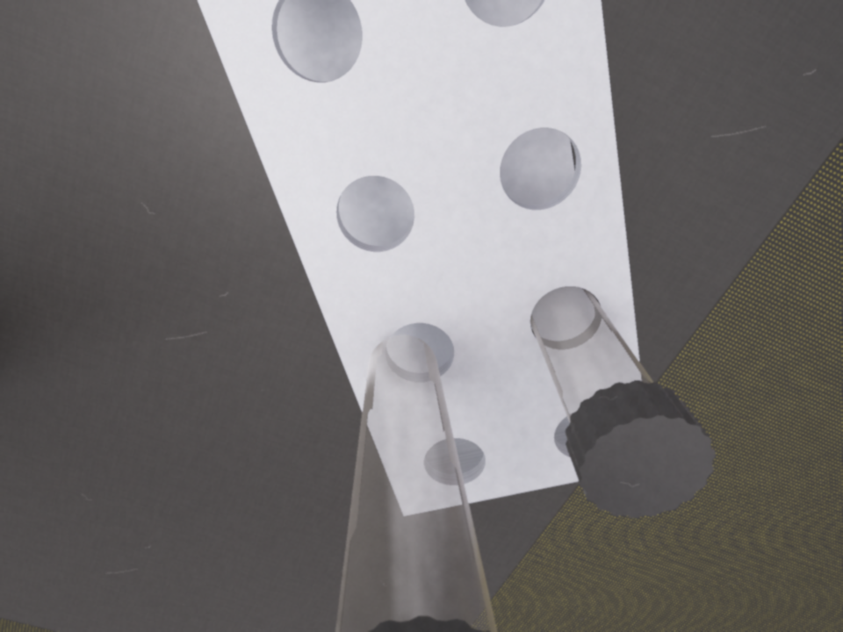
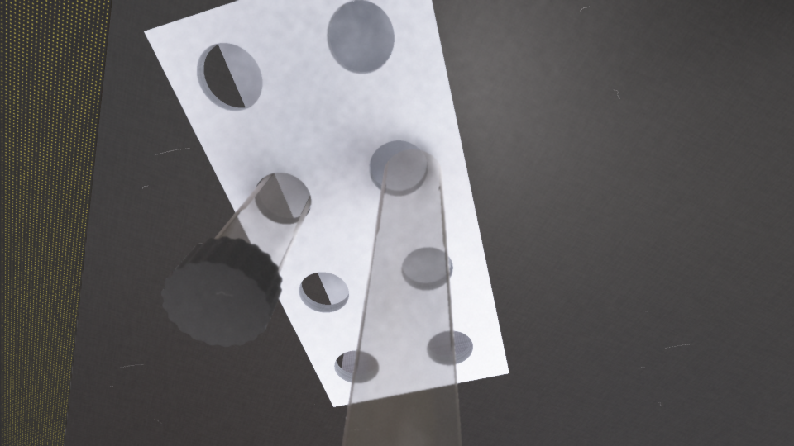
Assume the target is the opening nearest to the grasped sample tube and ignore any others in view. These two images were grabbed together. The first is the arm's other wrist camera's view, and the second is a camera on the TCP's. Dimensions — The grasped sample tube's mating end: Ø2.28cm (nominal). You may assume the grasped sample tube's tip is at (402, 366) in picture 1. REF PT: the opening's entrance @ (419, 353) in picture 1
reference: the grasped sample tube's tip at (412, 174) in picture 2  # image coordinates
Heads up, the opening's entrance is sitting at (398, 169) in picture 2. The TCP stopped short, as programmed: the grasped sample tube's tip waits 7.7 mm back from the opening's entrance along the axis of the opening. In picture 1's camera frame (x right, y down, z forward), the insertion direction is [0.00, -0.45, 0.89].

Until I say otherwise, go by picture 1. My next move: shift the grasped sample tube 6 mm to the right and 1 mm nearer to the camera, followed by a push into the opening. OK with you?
No. Tilt the grasped sample tube's rear end 2.6° to the left and 10.8° further from the camera, pivoting on its tip. Then make that move, and push it straight in.
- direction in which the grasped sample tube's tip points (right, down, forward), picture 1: [-0.05, -0.27, 0.96]
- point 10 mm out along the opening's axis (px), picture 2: (398, 178)
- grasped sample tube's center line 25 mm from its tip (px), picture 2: (411, 212)
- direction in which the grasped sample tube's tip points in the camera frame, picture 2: [0.05, -0.61, 0.79]
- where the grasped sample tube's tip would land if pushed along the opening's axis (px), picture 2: (412, 167)
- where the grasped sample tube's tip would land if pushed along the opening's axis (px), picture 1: (403, 354)
